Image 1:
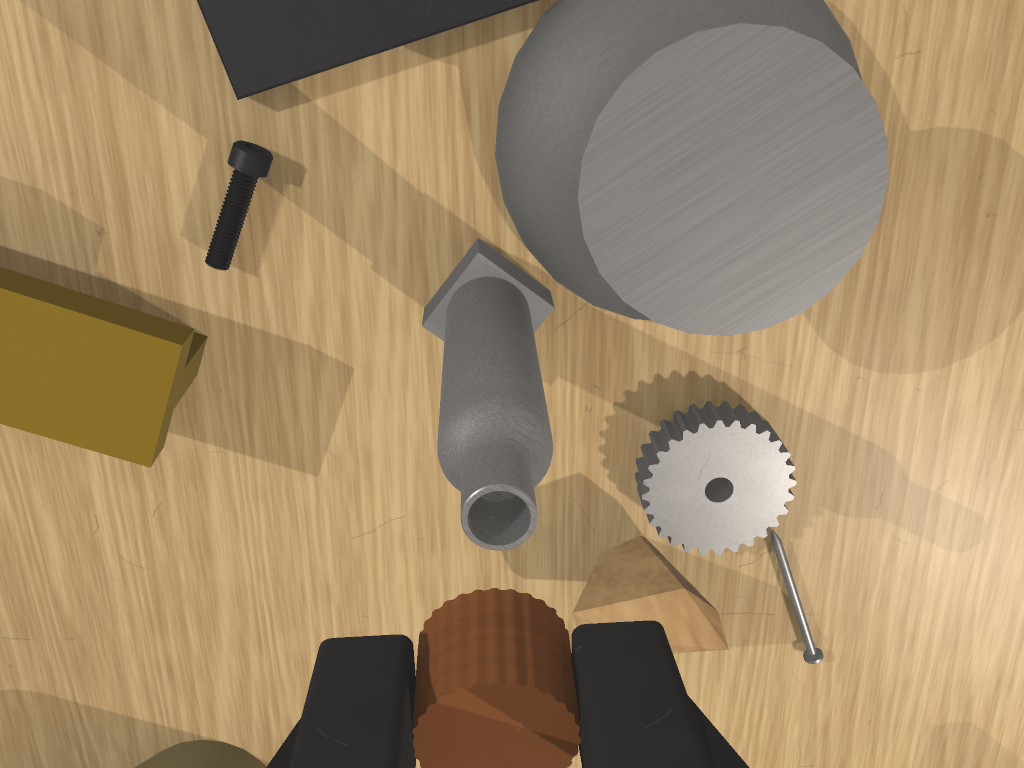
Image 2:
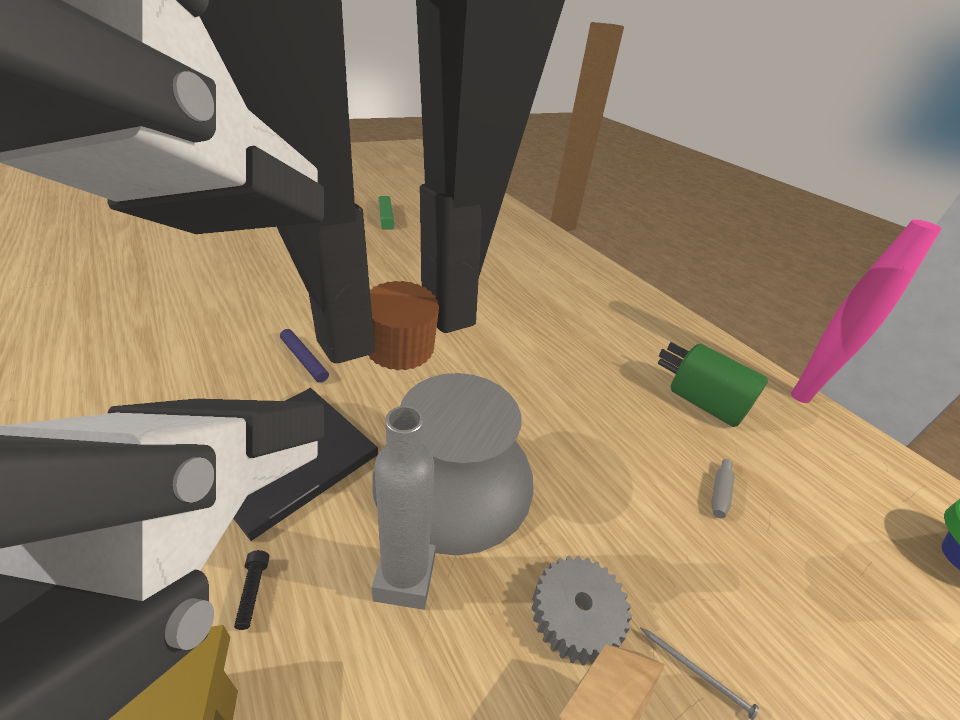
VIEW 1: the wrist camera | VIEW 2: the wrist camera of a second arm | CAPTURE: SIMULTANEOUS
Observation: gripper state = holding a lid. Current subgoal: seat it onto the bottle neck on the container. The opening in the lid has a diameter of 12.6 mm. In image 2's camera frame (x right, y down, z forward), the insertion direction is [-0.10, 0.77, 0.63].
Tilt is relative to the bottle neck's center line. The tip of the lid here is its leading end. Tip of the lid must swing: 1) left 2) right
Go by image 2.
2
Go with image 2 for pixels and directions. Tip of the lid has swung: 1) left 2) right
1
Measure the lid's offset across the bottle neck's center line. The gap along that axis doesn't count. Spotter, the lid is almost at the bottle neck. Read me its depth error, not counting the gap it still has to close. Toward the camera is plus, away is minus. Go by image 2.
+0.7 mm
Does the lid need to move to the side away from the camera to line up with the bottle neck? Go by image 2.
Yes
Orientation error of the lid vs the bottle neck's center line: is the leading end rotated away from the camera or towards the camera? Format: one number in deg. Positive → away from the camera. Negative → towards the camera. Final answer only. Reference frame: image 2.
6
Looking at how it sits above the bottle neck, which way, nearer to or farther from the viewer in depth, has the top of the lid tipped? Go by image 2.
Toward the viewer
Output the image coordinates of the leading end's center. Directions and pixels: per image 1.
(494, 645)
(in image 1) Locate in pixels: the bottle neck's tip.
(499, 518)
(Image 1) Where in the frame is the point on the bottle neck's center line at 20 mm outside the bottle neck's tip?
(503, 598)
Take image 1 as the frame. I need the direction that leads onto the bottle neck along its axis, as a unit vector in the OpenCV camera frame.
[-0.04, -0.40, 0.92]
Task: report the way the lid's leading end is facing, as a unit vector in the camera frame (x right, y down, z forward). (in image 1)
[-0.03, -0.50, 0.86]
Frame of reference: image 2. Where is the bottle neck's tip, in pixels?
(404, 418)
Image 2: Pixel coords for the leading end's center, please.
(399, 345)
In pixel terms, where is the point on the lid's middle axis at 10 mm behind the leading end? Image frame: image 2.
(400, 316)
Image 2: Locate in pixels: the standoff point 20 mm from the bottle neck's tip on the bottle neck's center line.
(404, 369)
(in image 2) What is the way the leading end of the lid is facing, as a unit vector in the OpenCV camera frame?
[-0.15, 0.70, 0.70]
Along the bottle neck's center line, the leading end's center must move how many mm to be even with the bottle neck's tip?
29.2 mm
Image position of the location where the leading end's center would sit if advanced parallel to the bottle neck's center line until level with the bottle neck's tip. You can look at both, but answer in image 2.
(400, 420)
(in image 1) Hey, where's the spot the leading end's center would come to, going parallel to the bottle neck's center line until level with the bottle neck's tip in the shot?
(489, 519)
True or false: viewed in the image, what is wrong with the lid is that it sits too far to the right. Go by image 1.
False
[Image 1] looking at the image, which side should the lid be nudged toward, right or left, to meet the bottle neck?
right
